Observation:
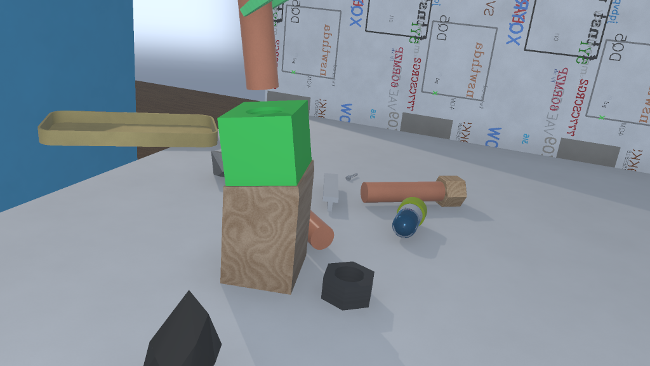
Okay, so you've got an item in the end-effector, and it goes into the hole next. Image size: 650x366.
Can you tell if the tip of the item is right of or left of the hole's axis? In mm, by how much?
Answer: left, 1 mm
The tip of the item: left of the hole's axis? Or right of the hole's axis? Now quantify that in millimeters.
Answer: left, 1 mm
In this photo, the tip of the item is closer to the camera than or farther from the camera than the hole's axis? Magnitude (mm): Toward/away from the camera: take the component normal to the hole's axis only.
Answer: Unclear from this view: somewhere between 7 mm closer and 9 mm farther. A closer look or another angle would help.
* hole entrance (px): (265,110)
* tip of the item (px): (262,87)
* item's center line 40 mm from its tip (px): (256,21)
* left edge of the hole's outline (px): (248,111)
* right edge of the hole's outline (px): (282,109)
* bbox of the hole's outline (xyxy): [248, 107, 282, 113]
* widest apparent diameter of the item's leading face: 32 px
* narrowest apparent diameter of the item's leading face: 4 px
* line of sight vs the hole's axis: 80.0 degrees
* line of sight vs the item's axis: 82.3 degrees
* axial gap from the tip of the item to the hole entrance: 14 mm
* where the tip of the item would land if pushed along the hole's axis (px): (264,110)
